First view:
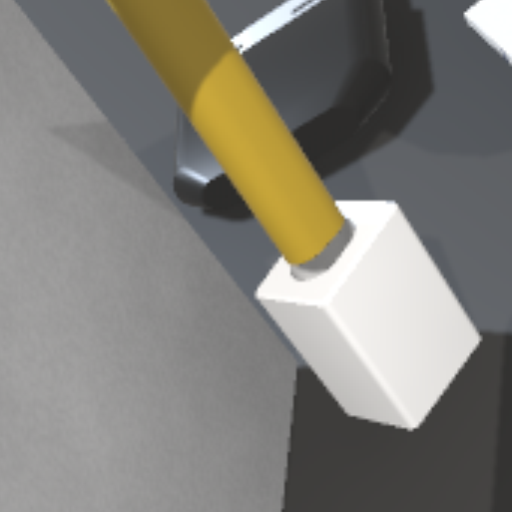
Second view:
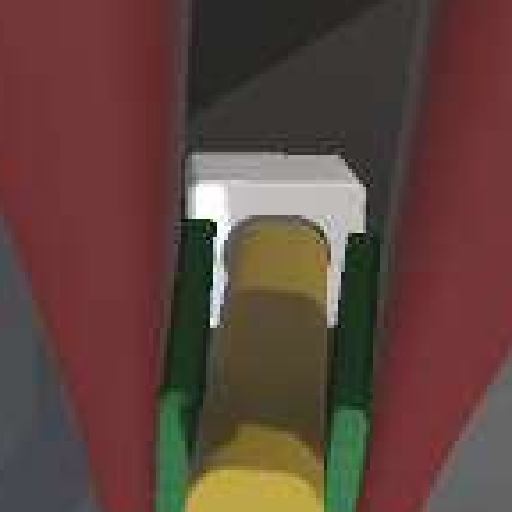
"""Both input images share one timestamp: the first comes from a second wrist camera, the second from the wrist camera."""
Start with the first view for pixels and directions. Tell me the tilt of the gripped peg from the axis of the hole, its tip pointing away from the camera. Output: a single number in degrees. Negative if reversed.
-6

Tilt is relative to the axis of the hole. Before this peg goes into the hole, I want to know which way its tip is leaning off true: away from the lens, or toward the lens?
Toward the lens
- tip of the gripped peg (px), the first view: (315, 240)
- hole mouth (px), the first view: (322, 249)
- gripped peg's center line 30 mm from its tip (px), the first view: (168, 18)
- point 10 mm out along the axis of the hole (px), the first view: (278, 187)
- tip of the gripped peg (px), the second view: (279, 256)
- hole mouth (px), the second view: (276, 255)
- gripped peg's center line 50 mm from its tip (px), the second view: (261, 428)
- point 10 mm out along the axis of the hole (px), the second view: (282, 273)
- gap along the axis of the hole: 1.7 mm
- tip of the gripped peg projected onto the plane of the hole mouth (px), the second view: (278, 253)
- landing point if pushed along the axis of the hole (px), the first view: (322, 250)
